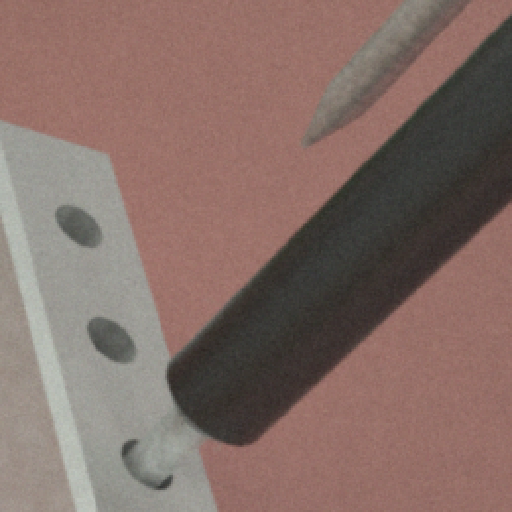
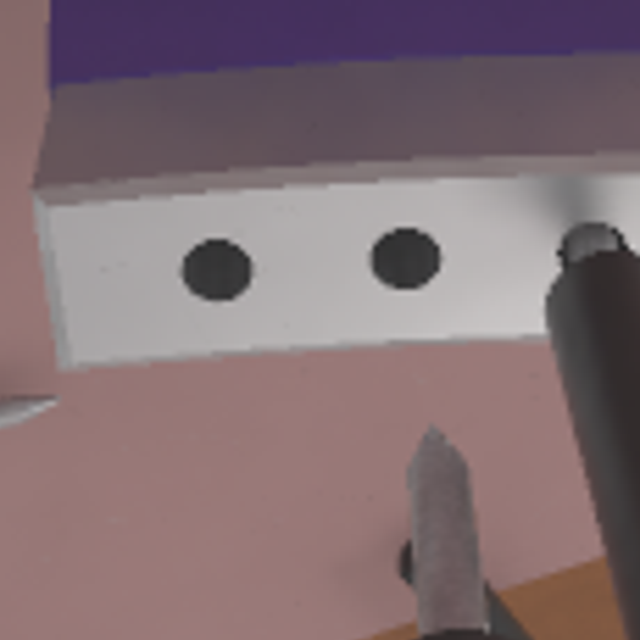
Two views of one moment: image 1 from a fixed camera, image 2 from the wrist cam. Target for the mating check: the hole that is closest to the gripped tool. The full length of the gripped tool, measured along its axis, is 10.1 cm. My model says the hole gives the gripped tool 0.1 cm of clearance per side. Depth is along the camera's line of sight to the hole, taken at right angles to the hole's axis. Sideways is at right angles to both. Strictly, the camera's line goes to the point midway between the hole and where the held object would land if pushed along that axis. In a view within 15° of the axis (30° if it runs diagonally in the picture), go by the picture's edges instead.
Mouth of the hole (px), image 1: [111, 340]
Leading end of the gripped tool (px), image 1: [303, 146]
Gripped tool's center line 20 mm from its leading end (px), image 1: [417, 21]
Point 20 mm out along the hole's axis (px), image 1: [208, 238]
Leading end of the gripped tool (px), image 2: [433, 427]
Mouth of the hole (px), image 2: [405, 259]
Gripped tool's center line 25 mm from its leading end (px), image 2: [449, 587]
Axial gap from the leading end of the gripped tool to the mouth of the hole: 36.9 mm
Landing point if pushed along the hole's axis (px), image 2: [406, 252]
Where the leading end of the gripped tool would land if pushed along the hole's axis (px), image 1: [117, 342]
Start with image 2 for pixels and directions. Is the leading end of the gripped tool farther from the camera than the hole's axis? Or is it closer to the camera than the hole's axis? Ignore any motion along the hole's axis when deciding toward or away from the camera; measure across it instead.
Closer
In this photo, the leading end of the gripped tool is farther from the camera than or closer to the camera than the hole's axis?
Closer
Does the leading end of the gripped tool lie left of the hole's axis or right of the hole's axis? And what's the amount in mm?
Right, 0.1 mm
